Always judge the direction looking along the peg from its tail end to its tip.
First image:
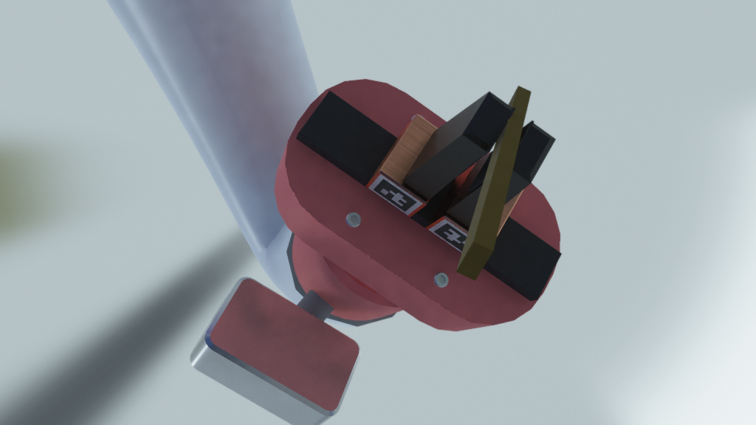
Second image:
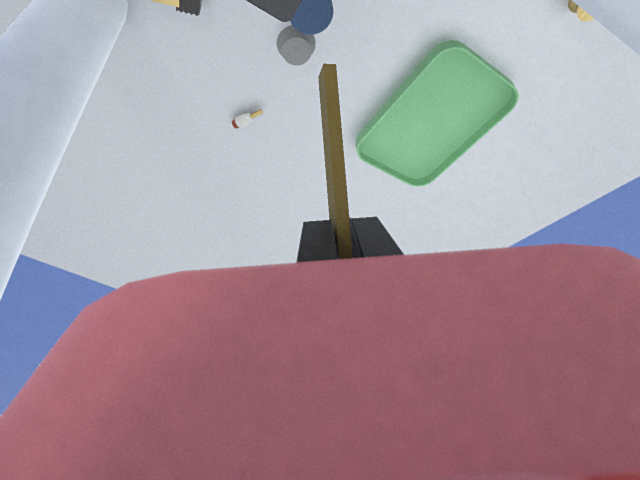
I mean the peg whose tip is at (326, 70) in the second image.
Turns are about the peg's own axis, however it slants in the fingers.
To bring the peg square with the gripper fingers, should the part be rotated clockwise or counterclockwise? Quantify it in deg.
11 deg counterclockwise
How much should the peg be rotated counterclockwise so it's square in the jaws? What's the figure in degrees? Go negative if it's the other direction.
+11
